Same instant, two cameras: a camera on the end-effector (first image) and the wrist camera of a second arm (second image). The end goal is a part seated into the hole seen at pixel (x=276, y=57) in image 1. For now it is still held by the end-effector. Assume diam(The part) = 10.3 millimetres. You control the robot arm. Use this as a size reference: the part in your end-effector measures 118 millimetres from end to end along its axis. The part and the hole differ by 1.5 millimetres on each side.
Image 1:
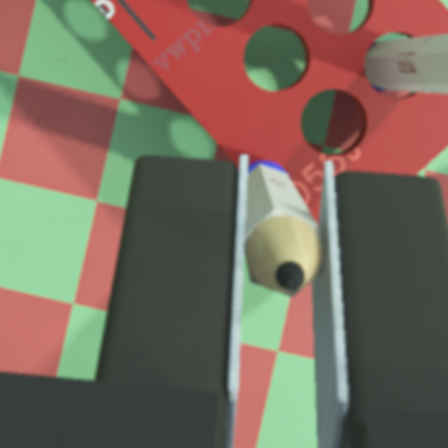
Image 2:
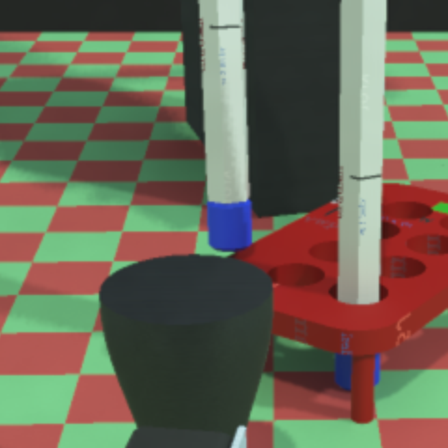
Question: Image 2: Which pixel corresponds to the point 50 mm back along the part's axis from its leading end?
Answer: [222, 31]

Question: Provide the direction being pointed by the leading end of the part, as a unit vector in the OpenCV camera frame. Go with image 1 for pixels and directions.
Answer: [0.11, 0.05, 0.99]

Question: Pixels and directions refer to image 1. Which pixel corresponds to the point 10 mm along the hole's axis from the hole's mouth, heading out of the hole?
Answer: [284, 57]

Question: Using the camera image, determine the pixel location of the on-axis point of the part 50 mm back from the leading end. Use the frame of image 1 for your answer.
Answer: [271, 212]

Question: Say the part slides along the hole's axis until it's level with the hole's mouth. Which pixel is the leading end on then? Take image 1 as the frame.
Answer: [261, 185]

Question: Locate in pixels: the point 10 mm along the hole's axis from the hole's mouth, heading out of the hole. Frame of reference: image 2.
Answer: [336, 212]

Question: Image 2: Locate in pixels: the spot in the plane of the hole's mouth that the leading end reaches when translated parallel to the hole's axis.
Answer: [230, 256]

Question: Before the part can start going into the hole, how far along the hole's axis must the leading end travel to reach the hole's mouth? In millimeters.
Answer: 2.4 mm

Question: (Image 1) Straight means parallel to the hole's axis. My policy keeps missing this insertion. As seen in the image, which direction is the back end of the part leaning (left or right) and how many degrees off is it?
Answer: Left, 6 degrees

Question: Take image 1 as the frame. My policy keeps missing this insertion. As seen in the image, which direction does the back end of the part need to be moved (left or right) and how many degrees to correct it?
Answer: Right, 6 degrees

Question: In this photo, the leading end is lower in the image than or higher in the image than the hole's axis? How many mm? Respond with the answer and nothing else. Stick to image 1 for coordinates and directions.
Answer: Lower, 25.1 mm

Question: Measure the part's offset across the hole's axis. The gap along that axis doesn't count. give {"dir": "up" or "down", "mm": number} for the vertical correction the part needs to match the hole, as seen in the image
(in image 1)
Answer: {"dir": "up", "mm": 25.1}

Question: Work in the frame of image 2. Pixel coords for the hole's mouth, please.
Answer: [336, 251]

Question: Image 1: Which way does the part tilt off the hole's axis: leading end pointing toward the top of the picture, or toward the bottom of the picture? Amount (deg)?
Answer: Down, 1 degree

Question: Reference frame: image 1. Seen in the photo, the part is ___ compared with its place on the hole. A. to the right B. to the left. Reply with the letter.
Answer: B

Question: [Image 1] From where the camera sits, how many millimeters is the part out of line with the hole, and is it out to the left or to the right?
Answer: 3.1 mm, to the left

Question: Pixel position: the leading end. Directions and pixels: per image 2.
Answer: [230, 247]

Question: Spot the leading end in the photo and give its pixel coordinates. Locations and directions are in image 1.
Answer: [263, 186]

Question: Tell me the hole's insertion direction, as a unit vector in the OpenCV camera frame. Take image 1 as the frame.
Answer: [0.00, 0.03, 1.00]

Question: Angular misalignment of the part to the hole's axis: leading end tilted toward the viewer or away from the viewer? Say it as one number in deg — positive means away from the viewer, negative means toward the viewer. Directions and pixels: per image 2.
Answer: -6

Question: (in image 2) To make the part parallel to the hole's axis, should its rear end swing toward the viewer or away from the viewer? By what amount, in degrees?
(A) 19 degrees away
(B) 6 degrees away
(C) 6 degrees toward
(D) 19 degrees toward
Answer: C

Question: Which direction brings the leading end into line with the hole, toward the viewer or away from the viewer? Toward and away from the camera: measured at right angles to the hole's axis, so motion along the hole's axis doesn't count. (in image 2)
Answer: Away
